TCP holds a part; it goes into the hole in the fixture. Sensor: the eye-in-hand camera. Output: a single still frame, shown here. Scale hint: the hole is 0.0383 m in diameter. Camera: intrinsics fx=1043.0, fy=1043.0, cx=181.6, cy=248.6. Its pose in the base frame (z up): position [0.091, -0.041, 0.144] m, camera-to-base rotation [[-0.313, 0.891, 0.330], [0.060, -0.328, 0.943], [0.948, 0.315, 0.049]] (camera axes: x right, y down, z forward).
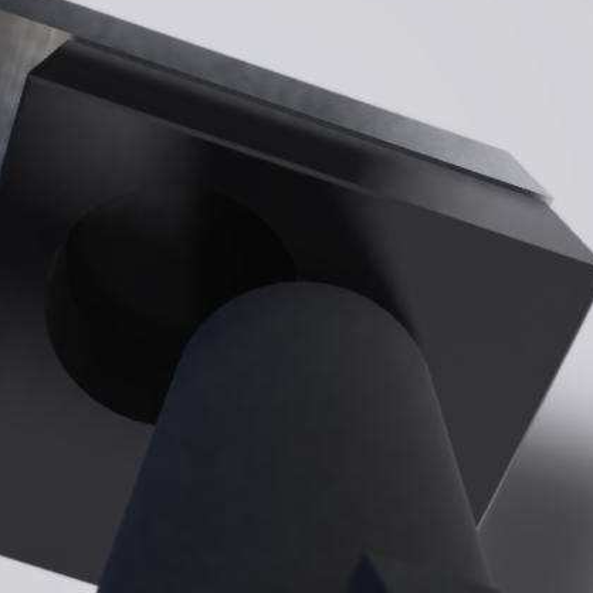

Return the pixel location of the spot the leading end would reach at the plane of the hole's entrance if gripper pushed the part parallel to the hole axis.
x=299, y=391

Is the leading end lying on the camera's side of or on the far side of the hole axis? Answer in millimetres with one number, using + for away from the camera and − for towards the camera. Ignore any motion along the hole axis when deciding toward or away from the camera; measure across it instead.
12.4

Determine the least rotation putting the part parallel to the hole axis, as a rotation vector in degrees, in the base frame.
[-5, 0, 4]

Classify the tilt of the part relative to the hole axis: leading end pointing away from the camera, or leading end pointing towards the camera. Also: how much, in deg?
5° away

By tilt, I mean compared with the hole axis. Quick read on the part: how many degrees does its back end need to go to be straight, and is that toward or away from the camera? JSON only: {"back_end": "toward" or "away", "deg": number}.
{"back_end": "away", "deg": 5}

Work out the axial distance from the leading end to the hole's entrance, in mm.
4.8

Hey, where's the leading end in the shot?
x=301, y=406

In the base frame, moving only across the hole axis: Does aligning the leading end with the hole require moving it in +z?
no

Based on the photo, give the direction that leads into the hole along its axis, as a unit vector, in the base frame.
[0.00, 1.00, 0.00]

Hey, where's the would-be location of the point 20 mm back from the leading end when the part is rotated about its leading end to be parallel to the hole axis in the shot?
x=308, y=481

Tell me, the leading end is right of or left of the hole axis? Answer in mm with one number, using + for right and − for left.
18.9

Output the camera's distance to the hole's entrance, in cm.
15.3 cm

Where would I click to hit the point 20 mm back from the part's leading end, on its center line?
x=299, y=467

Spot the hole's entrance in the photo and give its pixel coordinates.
x=173, y=311

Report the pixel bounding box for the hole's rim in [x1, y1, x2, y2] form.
[44, 185, 304, 427]

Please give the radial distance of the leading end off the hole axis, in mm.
22.6
